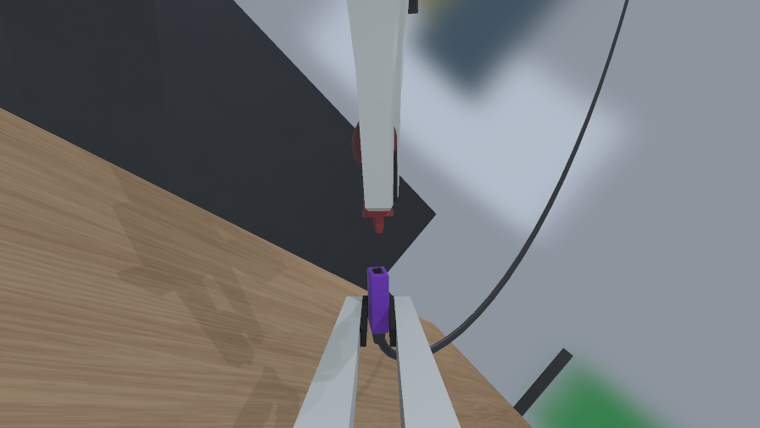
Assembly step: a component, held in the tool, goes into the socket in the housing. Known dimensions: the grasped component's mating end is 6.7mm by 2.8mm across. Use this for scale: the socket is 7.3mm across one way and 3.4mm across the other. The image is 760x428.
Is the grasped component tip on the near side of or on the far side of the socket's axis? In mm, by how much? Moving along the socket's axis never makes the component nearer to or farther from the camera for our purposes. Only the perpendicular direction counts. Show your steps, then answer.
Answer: Tip at (378, 232), socket at (377, 270)
Gap along the axis ≈ 17.9 mm
Pushed straight in, it lands at (379, 281)
Its miss has a component of 10.5 px to the near side
Scale that way ≈ 0.91 px/mm
Offset = 10.5 / 0.91 = 11.5 mm
Final answer: 11.5 mm to the near side
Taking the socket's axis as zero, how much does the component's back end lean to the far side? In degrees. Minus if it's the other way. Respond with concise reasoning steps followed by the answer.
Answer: If it were straight, the component would be seen about 77° from end-on
It's seen about 85° from end-on
Its back end leans 85 - 77 = 8° to the far side, so its tip points to the near side
Final answer: +8
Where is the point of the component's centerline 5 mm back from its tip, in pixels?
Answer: (378, 218)
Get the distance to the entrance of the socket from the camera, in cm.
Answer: 13.6 cm
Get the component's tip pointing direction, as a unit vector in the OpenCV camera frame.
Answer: [0.06, 1.00, 0.04]
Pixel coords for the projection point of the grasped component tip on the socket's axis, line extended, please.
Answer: (376, 226)
